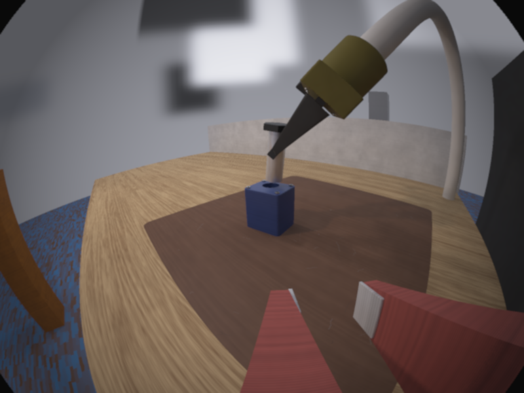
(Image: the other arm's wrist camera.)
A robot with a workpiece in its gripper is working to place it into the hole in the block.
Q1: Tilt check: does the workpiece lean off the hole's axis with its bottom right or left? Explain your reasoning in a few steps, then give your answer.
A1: Bottom at (273, 179)
50 mm back along its center line: (276, 146)
If it were straight, that would be at (273, 145)
The difference has a component of 3.8 px right
At about 0.72 px/mm, that's 3.8 / 0.72 = 5.3 mm
Its rear end leans asin(5.3 / 50) = 6° that way, so its bottom points left
So: left
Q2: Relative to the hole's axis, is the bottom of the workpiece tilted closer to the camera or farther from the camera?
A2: farther
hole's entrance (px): (270, 185)
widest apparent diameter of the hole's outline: 17 px
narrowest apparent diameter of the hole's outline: 5 px
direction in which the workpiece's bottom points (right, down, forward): [-0.06, 0.87, 0.49]
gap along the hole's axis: 9.3 mm
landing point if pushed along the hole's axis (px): (273, 185)
